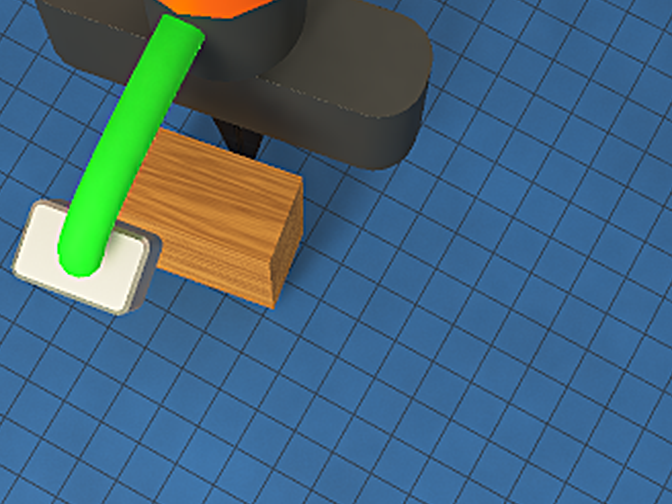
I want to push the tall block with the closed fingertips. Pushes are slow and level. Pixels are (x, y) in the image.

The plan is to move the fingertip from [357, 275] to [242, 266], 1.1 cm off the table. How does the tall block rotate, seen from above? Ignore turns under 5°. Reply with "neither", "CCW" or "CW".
CW
